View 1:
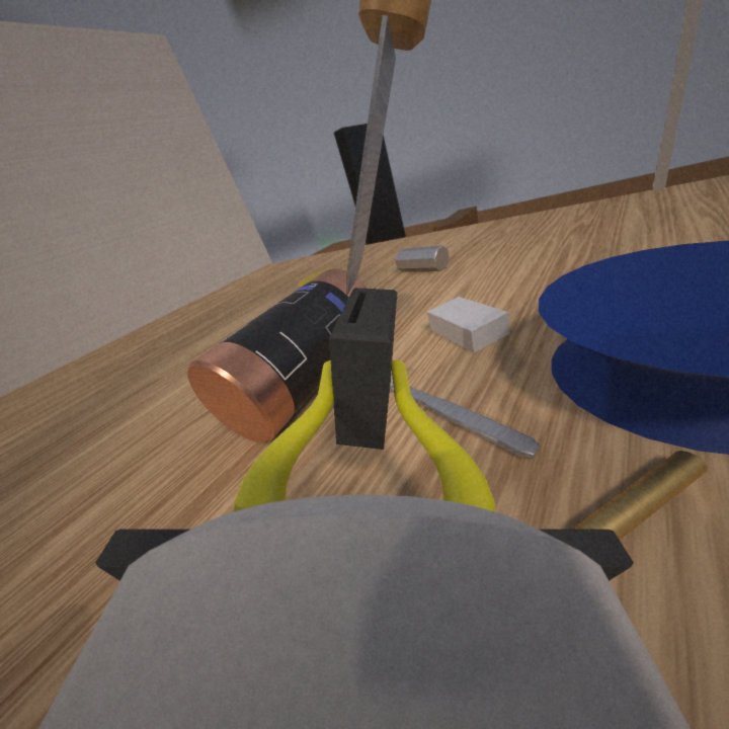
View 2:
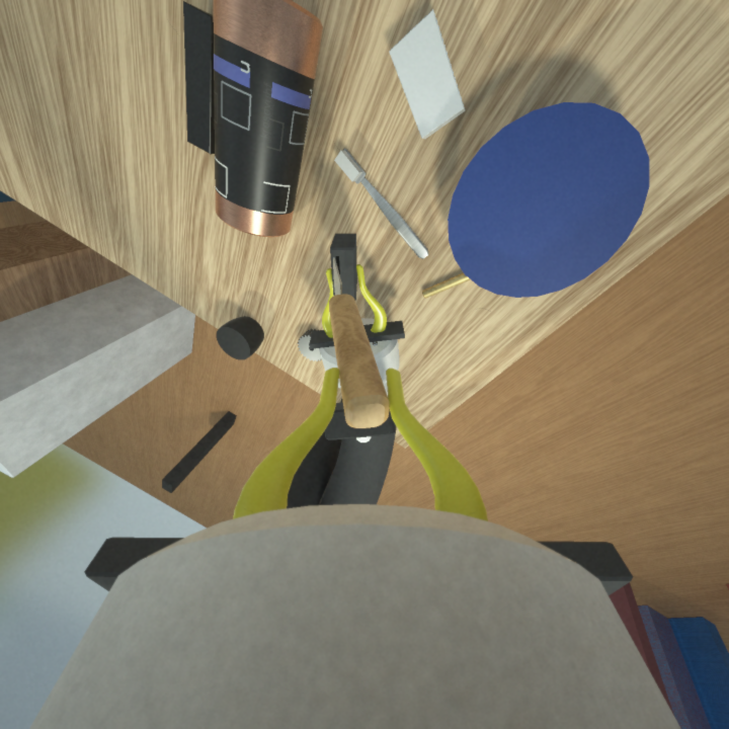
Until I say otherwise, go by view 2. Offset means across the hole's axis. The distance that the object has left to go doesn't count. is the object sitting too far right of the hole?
no

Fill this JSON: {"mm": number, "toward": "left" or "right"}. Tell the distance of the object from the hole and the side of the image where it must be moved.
{"mm": 3.7, "toward": "right"}

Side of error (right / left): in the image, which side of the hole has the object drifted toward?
Left

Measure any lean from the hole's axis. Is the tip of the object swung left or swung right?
It's swung left.

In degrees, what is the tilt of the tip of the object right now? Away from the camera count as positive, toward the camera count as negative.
+2.9°

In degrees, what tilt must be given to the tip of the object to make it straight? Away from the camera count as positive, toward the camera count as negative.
-2.9°

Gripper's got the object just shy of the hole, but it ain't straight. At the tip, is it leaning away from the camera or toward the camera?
Away

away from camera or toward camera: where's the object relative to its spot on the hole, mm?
toward camera, 3.0 mm
